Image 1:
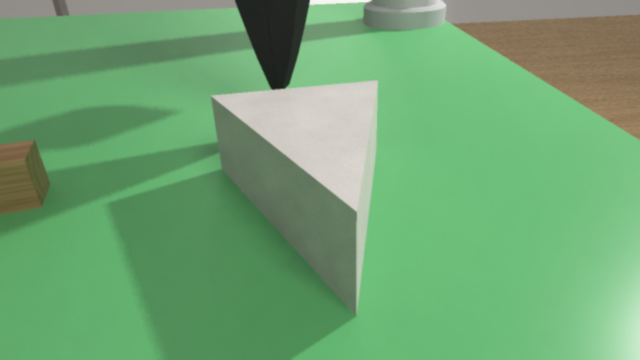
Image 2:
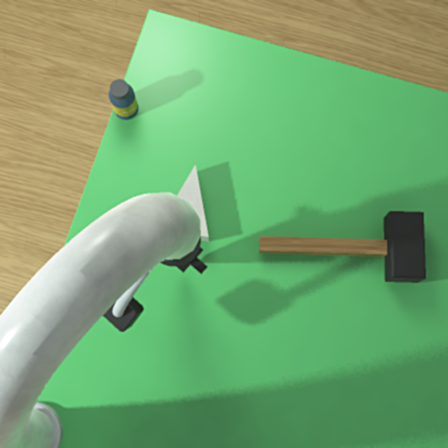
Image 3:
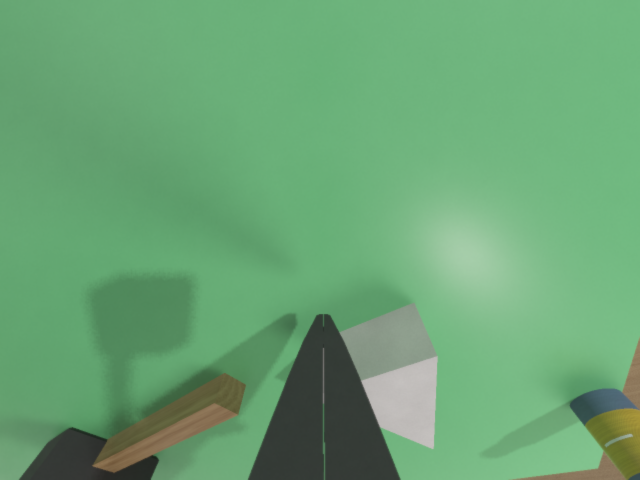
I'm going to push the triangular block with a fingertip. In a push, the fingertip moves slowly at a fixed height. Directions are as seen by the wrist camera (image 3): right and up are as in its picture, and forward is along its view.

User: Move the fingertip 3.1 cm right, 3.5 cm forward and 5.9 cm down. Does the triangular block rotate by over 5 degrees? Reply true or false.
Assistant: true
